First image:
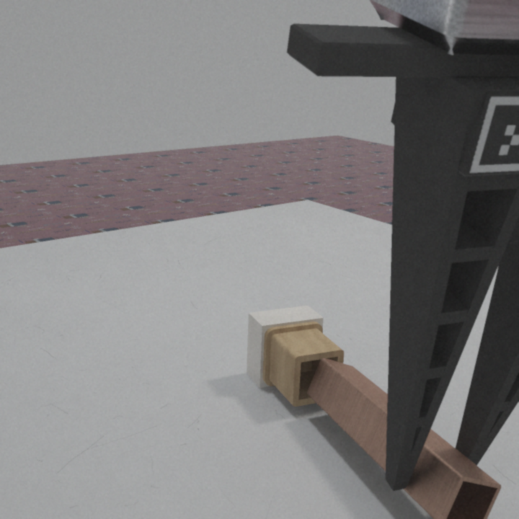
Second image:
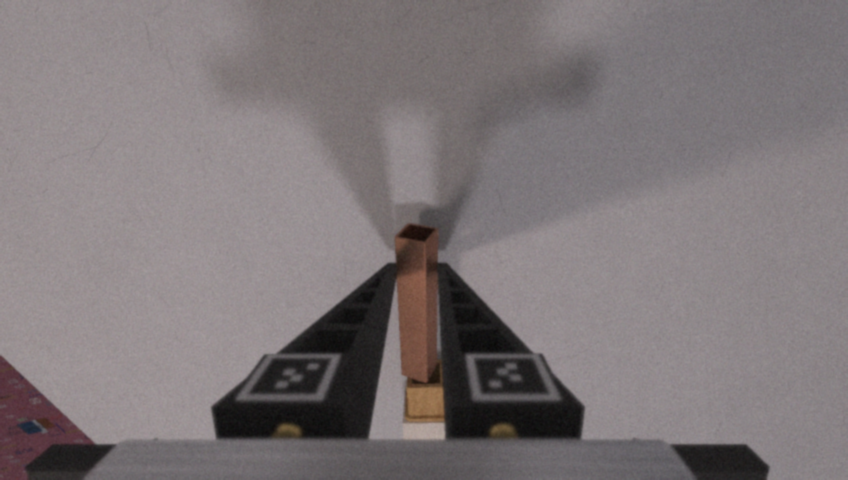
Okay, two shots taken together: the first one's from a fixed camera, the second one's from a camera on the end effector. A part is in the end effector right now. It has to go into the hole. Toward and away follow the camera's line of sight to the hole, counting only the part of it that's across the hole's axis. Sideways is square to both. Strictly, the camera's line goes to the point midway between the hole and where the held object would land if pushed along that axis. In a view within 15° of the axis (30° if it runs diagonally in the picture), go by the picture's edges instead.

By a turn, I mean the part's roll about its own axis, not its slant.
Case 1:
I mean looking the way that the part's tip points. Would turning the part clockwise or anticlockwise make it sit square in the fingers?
anticlockwise
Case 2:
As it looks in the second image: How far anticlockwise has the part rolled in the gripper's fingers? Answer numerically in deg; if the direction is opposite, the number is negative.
-22.0
